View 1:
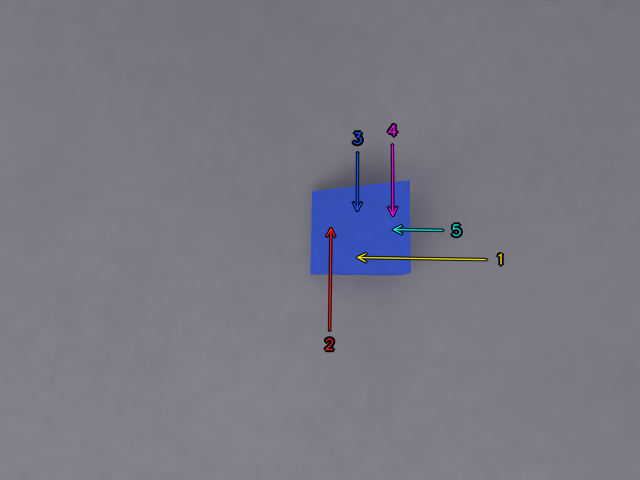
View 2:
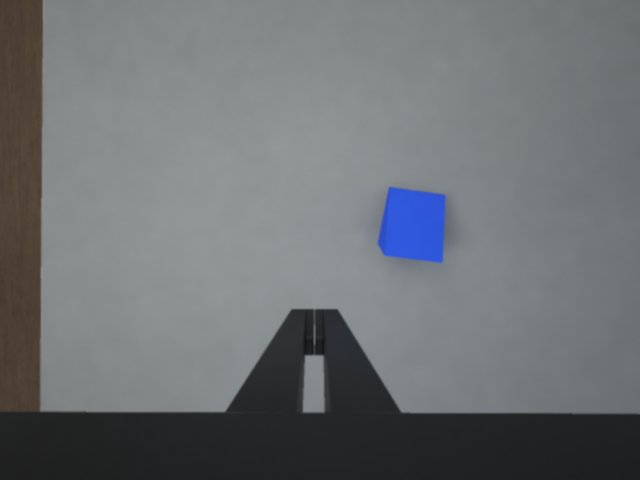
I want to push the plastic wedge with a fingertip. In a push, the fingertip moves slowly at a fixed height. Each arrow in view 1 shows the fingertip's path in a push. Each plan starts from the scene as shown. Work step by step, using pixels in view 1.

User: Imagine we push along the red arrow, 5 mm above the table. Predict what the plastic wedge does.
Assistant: Center of mass: (368, 231)
Path: (329, 330) to (330, 228)
Looking along the push, its line passes 17 mm left of the center of mass.
Pushing on the left turns it clockwise.
Answer: It slides, and turns clockwise by about 45° (seen from above).

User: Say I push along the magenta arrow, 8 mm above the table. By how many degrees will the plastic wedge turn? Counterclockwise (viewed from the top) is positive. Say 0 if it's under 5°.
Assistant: Center of mass: (368, 231)
Path: (392, 144) to (392, 215)
Looking along the push, its line passes 11 mm left of the center of mass.
Pushing on the left turns it clockwise.
Answer: -20
